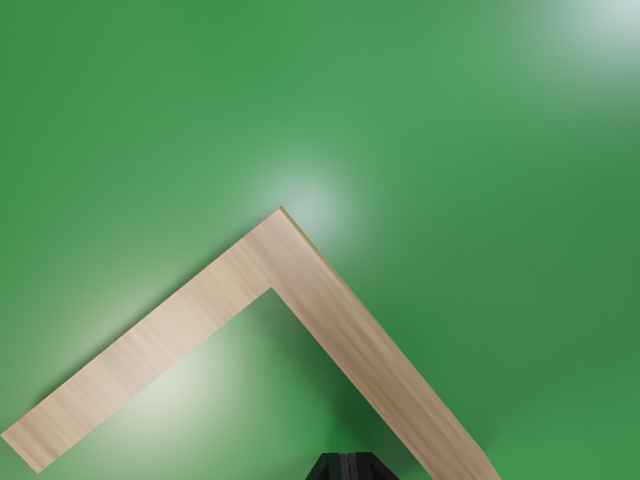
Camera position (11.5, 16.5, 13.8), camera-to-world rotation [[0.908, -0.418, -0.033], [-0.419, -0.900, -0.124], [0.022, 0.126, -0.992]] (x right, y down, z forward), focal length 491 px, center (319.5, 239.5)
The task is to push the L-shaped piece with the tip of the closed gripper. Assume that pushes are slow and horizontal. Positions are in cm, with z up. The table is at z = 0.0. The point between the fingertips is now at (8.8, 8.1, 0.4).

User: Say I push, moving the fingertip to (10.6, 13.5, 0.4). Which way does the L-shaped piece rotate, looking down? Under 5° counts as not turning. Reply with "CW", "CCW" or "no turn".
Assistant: CCW

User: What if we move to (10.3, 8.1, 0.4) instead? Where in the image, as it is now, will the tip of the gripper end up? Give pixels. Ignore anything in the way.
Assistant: (392, 457)
